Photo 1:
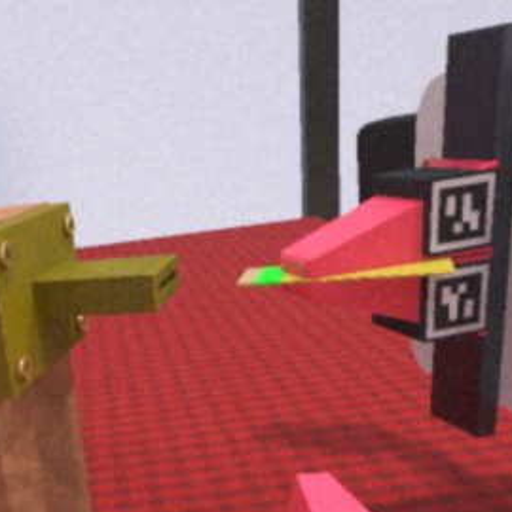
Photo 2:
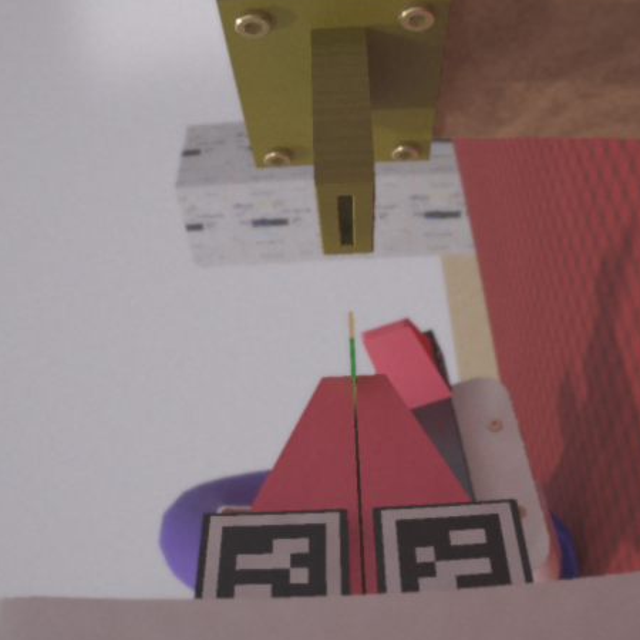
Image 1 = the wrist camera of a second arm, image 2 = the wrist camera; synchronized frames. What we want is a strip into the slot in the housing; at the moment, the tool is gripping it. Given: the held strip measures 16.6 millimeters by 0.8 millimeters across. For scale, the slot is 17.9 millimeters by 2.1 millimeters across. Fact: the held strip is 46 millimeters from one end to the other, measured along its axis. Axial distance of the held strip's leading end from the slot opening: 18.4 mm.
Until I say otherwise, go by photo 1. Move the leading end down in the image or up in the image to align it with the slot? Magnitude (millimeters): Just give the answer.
0.0 mm

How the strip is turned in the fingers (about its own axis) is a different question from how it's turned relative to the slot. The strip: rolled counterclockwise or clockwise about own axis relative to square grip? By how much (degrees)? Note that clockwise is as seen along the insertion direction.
0.0°
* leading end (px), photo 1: (242, 277)
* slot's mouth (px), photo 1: (167, 282)
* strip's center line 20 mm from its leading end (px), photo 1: (328, 272)
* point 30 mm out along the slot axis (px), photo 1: (291, 274)
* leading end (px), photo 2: (351, 330)
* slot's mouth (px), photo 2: (346, 223)
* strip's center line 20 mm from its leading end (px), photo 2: (357, 459)
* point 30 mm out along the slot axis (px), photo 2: (355, 404)
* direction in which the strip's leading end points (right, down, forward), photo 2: [-0.05, -0.95, 0.30]
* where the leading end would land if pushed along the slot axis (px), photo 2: (346, 223)
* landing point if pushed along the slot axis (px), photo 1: (167, 282)
